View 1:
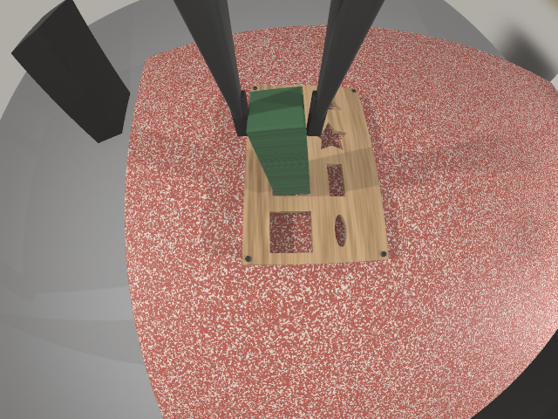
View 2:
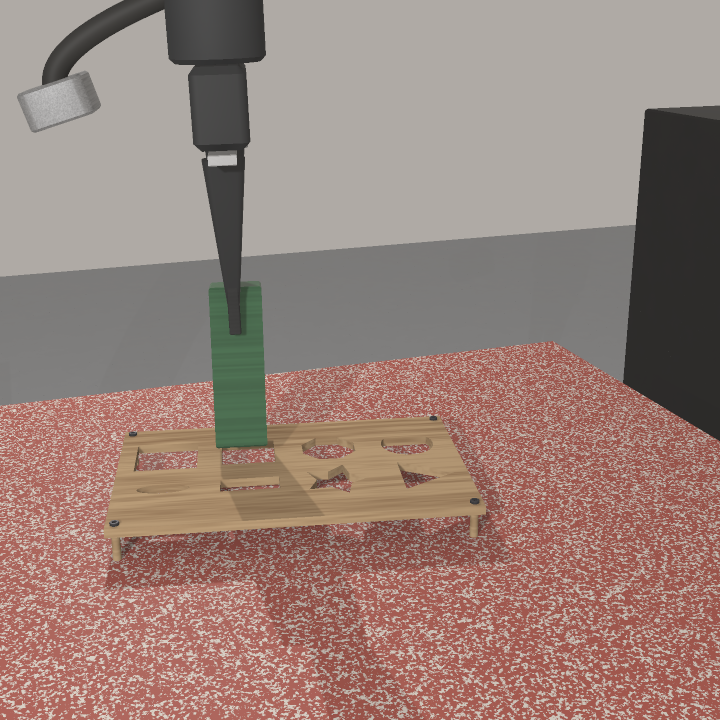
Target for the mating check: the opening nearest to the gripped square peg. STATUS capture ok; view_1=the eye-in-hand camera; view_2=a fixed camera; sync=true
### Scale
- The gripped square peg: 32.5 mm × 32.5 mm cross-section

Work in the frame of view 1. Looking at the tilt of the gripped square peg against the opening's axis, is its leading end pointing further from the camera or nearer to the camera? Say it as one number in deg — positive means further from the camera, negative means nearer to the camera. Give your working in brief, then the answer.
If it were straight, the gripped square peg would be seen about 25° from end-on
It's seen about 25° from end-on
Its top leans 25 - 25 = 0°
Answer: 0

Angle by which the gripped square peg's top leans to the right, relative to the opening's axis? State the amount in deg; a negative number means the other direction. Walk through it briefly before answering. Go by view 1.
Leading end at (292, 179)
50 mm back along its center line: (286, 152)
If it were straight, that would be at (295, 151)
The difference has a component of 9.5 px to the left
At about 1.32 px/mm, that's 9.5 / 1.32 = 7.2 mm
Its top leans asin(7.2 / 50) = 8° that way, so its leading end points to the right
Answer: -8

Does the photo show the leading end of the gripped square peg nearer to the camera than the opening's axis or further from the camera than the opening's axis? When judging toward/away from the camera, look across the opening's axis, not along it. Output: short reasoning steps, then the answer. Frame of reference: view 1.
View 1: leading end at (292, 179), opening at (289, 179)
View 2: leading end at (241, 441), opening at (248, 452)
Let g be the gap along the axis, d the offset away from view 1's camera, and s the offset to the right in view 1
s ≈ 2.9 mm
In view 1 it looks 0.6 mm out along the axis: 0.42 g + 0.91 d - 0.01 s = 0.6
In view 2 it looks 7.5 mm out along the axis: 0.91 g - 0.05 d - 0.4 s = 7.5
Solving: g = 9.3 mm, d = -3.6 mm
Answer: nearer

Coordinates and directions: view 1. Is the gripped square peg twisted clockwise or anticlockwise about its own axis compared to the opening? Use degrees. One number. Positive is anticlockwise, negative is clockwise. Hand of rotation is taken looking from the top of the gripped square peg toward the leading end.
-1

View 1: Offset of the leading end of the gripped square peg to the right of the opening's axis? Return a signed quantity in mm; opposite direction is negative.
2.9
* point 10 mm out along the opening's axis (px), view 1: (289, 175)
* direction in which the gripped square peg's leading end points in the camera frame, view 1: [0.15, 0.29, 0.95]
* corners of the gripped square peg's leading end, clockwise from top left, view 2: (219, 436), (264, 433), (265, 446), (218, 448)
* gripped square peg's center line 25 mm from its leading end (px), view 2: (240, 403)
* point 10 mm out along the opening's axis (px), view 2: (247, 438)
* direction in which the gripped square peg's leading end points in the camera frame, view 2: [0.02, 0.98, 0.18]
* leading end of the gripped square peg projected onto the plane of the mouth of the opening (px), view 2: (242, 454)
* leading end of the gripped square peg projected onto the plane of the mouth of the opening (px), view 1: (291, 183)
